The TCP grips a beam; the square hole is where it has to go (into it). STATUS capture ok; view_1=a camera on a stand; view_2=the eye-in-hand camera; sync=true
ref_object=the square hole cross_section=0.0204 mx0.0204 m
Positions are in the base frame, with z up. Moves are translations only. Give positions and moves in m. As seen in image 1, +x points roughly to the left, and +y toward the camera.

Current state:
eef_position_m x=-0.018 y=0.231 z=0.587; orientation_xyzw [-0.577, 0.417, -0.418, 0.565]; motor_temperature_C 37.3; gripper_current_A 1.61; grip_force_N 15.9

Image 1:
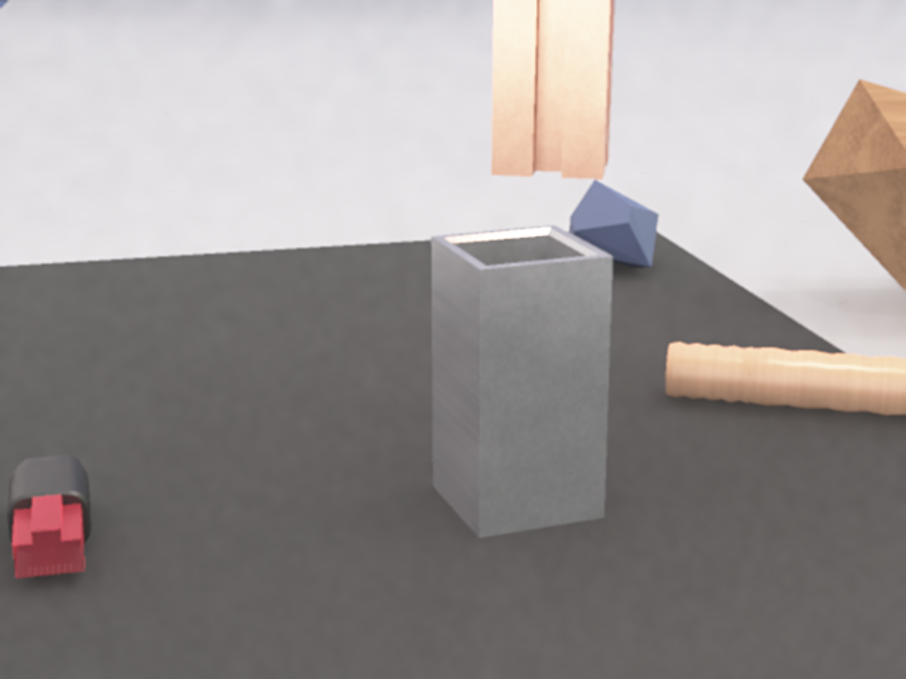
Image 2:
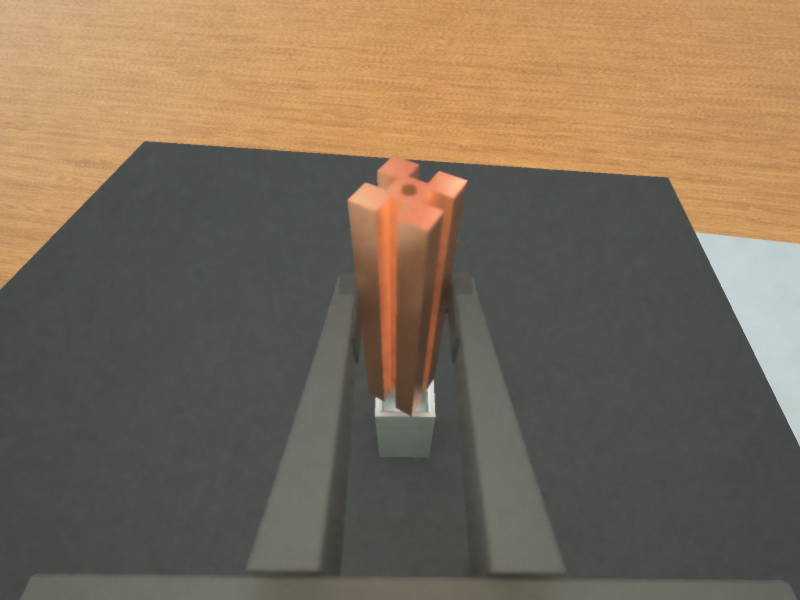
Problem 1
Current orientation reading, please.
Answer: [-0.577, 0.417, -0.418, 0.565]
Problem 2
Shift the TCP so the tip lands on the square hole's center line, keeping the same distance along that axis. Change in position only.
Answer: x=0.006 y=0.000 z=0.000
